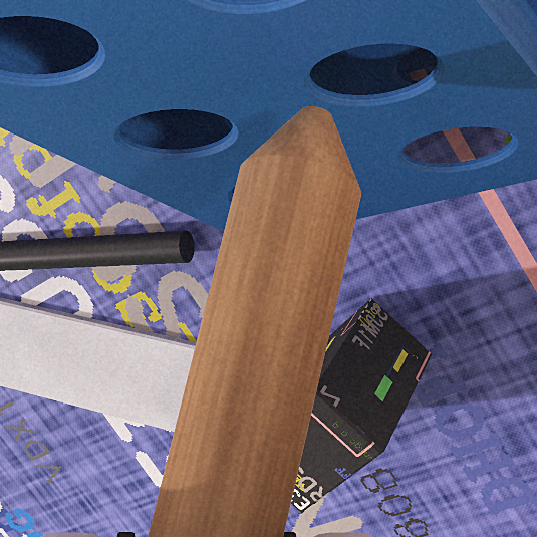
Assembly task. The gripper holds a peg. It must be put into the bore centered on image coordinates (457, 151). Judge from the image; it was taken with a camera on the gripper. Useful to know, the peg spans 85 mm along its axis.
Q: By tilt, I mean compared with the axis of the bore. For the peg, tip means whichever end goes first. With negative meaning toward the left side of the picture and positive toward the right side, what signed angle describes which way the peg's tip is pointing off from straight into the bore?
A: +15°
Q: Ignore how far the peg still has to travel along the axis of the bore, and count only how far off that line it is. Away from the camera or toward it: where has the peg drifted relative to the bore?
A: Toward it
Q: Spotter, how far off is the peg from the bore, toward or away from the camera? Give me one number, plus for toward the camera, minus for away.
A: +34.1 mm
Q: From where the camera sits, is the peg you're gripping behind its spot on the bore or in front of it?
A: In front
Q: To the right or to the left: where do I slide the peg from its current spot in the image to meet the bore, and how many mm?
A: To the right, 21.6 mm
